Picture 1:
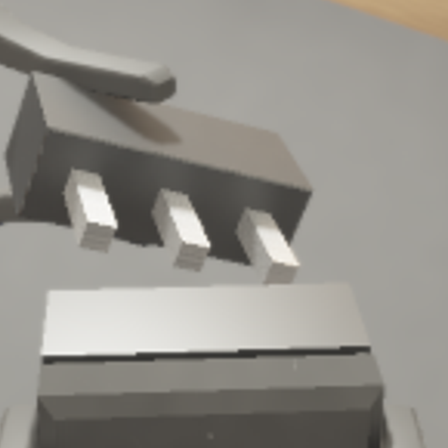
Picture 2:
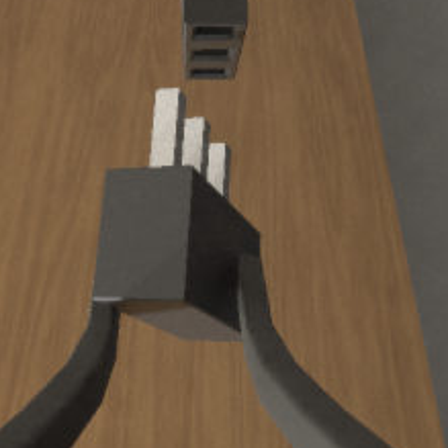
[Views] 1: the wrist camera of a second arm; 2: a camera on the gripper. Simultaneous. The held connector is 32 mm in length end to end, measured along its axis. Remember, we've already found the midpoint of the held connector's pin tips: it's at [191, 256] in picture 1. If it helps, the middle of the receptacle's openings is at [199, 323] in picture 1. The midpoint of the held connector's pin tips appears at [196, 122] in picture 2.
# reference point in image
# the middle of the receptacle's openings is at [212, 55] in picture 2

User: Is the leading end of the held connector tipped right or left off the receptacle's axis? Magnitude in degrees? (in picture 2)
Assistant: right, 4.7 deg
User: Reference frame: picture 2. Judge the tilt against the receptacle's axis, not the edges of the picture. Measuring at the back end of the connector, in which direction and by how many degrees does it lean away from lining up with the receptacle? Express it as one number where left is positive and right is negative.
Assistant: +4.7°
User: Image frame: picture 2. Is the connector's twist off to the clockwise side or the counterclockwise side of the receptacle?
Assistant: counterclockwise
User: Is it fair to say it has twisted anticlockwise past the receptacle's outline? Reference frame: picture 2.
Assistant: Yes
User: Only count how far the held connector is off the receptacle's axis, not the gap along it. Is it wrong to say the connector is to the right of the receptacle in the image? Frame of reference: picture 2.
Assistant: Yes
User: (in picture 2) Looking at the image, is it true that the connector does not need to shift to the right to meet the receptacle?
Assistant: No
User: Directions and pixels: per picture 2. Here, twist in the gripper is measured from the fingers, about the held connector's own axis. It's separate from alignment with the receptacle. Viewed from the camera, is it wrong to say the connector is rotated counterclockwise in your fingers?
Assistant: No
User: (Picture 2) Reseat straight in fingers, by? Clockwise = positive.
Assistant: +19.4°
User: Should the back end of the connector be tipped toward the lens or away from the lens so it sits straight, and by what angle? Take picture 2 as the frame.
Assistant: Away from the lens, 9.7°
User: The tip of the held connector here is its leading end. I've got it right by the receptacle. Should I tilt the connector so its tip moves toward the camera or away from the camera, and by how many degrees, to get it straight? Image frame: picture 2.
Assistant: Tip toward the camera, 9.7°
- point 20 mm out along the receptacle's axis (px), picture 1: [191, 247]
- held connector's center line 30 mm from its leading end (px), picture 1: [146, 149]
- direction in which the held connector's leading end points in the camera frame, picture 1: [0.22, 0.45, -0.87]
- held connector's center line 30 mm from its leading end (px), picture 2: [184, 308]
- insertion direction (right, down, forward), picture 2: [-0.02, -0.97, 0.23]
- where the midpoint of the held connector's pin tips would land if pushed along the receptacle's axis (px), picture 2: [195, 55]
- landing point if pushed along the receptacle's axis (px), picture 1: [196, 300]
